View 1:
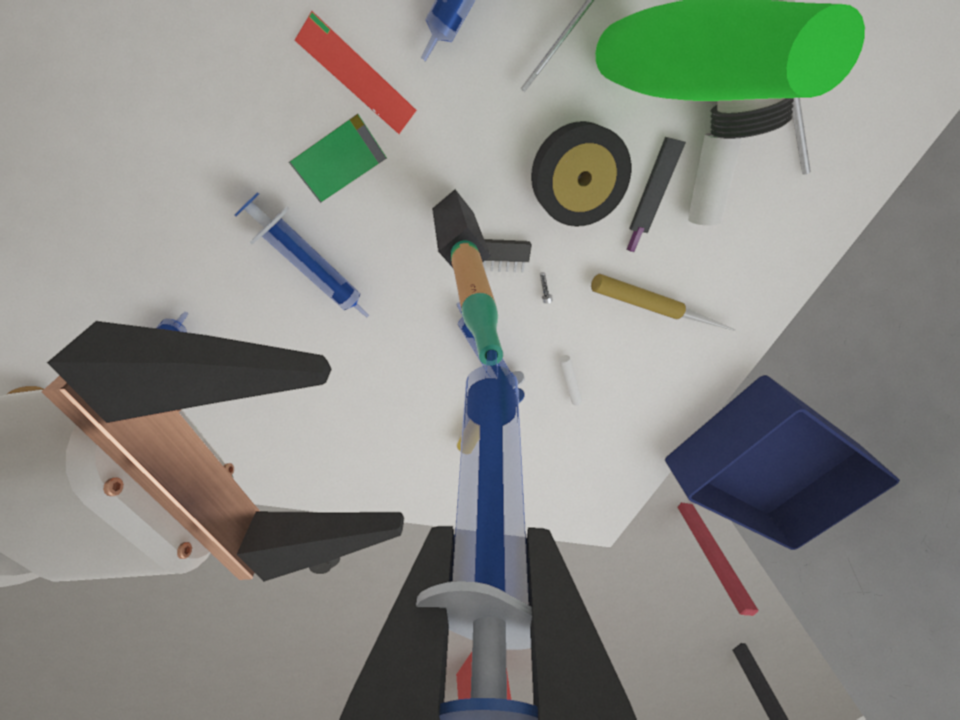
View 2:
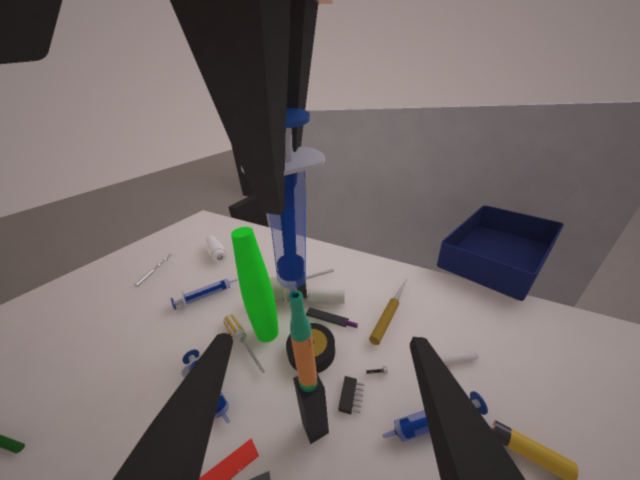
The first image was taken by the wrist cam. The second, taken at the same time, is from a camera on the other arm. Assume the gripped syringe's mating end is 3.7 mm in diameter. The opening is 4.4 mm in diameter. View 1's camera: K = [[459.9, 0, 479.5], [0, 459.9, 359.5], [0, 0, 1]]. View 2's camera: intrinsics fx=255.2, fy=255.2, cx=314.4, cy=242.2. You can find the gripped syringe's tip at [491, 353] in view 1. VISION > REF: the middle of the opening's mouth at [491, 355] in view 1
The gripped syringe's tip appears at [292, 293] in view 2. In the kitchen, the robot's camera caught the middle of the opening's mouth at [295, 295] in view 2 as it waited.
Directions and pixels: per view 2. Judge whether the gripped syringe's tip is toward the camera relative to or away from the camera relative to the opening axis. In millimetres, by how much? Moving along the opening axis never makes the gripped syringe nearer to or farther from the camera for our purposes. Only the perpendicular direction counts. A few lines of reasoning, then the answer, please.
View 2: tip at [292, 293], opening at [295, 295]
View 1: tip at [491, 353], opening at [491, 355]
Let g be the gap along the axis, d the offset away from view 2's camera, and s the offset to the right in view 2
s ≈ -1.3 mm
In view 2 it looks 1.2 mm out along the axis: 0.73 g + 0.68 d = 1.2
In view 1 it looks 0.3 mm across the axis (right is positive): 0.99 d + 0.15 s = 0.3
Solving: g = 1.2 mm, d = 0.5 mm
Answer: Away, 0.5 mm
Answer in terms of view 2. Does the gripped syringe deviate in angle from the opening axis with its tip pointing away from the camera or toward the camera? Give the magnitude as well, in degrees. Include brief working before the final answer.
Tip at [292, 293]
50 mm back along its center line: [288, 221]
If it were straight, that would be at [279, 212]
The difference has a component of 8.8 px toward the camera
At about 0.97 px/mm, that's 8.8 / 0.97 = 9.1 mm
Its tail end leans asin(9.1 / 50) = 10° that way, so its tip points away from the camera
Answer: Away, 10°
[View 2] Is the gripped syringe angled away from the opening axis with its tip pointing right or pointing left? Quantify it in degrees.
Left, 3°
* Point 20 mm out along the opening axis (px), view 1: [501, 394]
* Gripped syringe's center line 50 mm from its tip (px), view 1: [490, 492]
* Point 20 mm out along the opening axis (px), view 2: [291, 266]
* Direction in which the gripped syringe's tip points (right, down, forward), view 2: [-0.02, 0.75, 0.66]
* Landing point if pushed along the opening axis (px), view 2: [292, 295]
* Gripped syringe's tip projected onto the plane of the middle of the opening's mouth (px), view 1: [491, 351]
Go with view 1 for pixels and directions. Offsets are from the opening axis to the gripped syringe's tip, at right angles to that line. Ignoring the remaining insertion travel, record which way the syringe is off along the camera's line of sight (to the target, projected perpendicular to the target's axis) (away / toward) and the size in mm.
Toward, 1.4 mm
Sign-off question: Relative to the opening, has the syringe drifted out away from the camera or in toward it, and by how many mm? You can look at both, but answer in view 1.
In toward the camera, 1.4 mm
